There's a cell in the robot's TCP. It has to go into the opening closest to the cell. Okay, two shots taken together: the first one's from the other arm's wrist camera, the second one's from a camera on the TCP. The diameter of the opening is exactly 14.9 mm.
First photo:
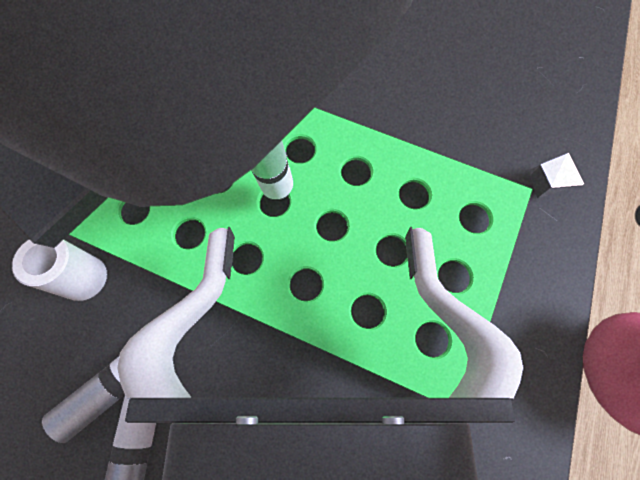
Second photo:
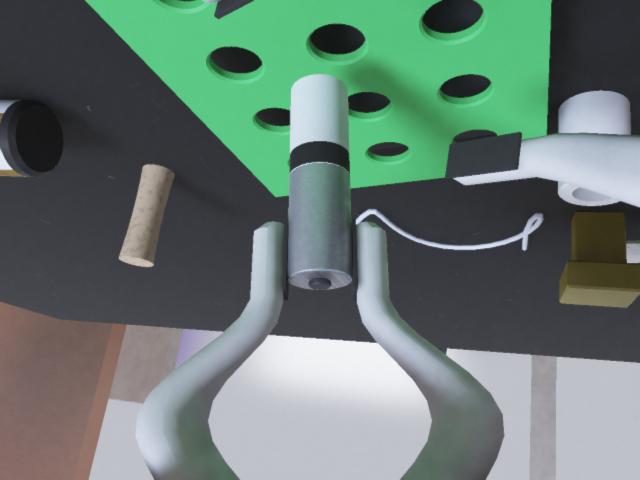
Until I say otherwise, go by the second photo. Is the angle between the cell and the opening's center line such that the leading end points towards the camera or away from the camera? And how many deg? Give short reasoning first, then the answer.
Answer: If it were straight, the cell would be seen about 55° from end-on
It's seen about 53° from end-on
Its rear end leans 55 - 53 = 2° towards the camera, so its leading end points away from the camera
Final answer: away, 2 degrees

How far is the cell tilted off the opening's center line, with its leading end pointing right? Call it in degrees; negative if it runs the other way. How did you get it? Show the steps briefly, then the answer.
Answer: Leading end at (319, 91)
50 mm back along its center line: (320, 281)
If it were straight, that would be at (310, 282)
The difference has a component of 9.4 px right
At about 4.56 px/mm, that's 9.4 / 4.56 = 2.1 mm
Its rear end leans asin(2.1 / 50) = 2° that way, so its leading end points left
Final answer: -2
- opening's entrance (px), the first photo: (273, 201)
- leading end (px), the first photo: (276, 183)
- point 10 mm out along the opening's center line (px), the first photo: (270, 193)
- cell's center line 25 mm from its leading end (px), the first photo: (267, 159)
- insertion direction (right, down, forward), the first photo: [0.02, 0.25, 0.97]
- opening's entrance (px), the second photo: (337, 45)
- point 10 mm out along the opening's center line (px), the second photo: (336, 77)
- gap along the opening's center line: 14.5 mm
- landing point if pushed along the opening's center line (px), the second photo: (321, 44)
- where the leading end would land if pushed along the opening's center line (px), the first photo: (280, 195)
